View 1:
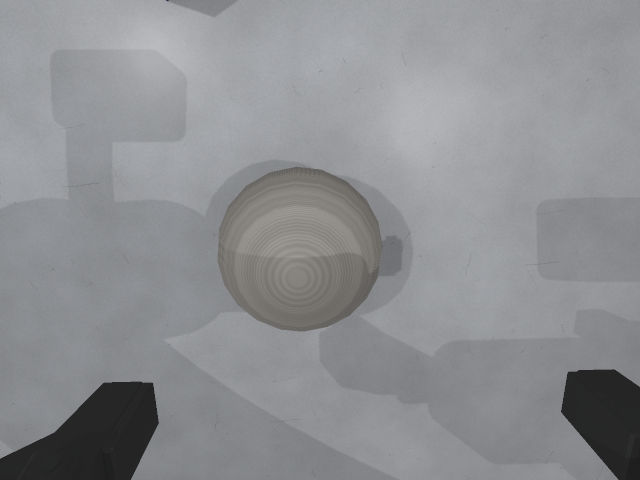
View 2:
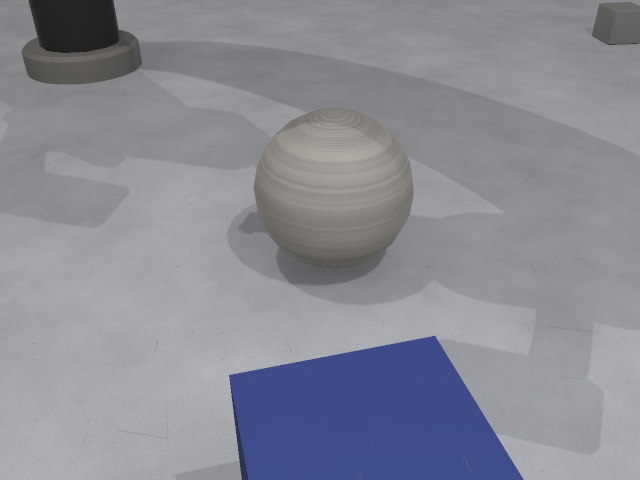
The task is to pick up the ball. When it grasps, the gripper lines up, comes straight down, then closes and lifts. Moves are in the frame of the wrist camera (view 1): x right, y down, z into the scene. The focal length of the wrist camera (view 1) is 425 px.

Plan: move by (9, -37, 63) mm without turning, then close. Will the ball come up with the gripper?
No.

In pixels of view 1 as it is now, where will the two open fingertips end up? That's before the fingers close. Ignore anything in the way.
(247, 235) and (489, 230)

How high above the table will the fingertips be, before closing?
49 mm

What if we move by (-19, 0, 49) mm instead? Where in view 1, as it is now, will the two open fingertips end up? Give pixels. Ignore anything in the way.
(156, 346) and (424, 339)

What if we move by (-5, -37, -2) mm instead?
(129, 232) and (546, 224)
